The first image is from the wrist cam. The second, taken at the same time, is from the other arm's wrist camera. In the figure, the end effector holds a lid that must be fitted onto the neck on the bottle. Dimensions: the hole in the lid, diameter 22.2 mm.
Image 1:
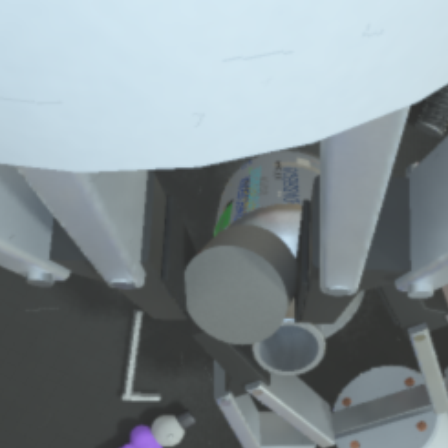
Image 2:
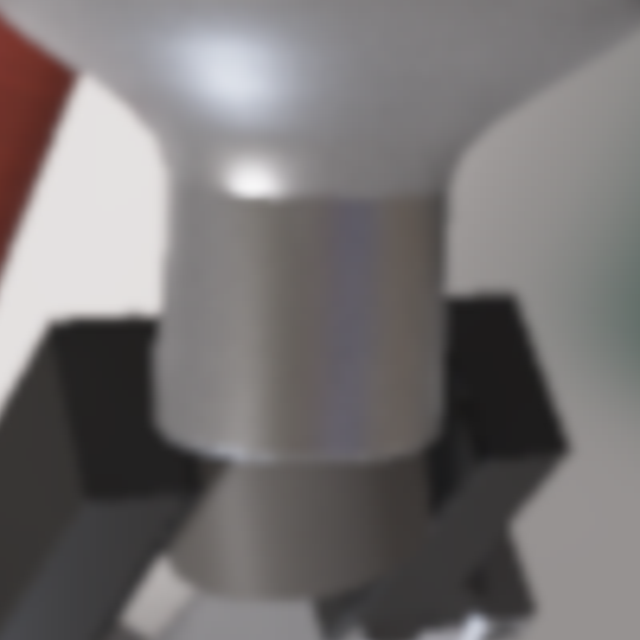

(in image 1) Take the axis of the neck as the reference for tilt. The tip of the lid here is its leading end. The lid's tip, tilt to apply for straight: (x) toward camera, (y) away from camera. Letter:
x
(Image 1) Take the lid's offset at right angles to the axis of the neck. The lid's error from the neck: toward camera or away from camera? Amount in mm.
Toward camera, 28.0 mm.
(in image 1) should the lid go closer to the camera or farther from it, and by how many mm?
farther from the camera, 28.0 mm
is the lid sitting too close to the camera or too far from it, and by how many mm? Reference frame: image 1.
too close to the camera, 28.0 mm
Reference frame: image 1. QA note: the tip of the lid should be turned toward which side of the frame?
Left
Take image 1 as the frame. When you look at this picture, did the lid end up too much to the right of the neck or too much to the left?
left
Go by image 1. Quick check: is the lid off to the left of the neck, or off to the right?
It's off to the left.
